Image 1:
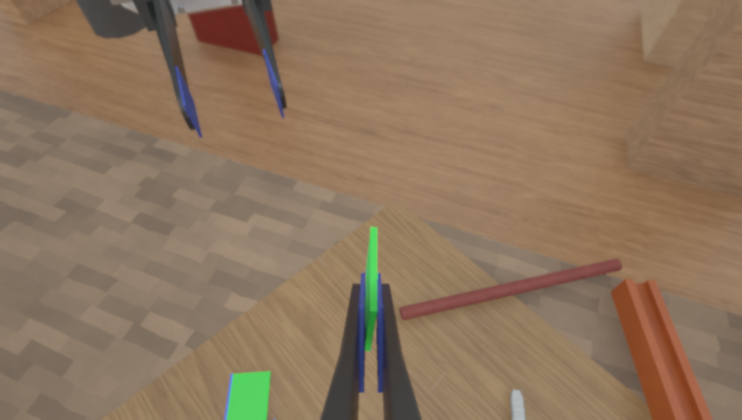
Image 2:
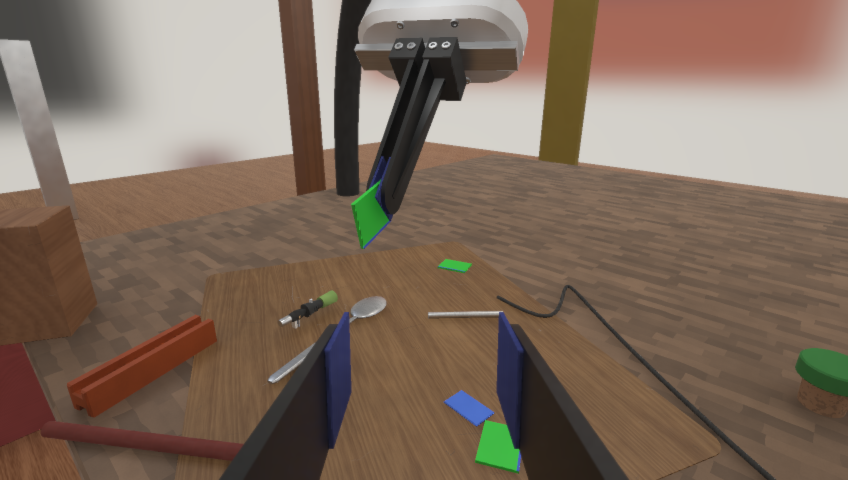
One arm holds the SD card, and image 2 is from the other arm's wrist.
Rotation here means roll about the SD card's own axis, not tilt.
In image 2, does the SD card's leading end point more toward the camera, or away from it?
toward

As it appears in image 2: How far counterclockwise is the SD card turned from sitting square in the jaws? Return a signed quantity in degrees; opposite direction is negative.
+4
